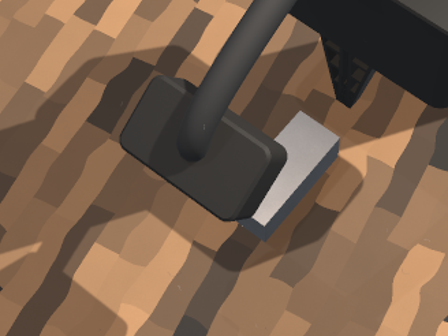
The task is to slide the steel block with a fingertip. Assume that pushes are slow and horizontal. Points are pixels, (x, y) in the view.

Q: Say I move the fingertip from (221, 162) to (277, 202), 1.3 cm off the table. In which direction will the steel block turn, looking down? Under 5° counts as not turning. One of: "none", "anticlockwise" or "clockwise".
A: anticlockwise
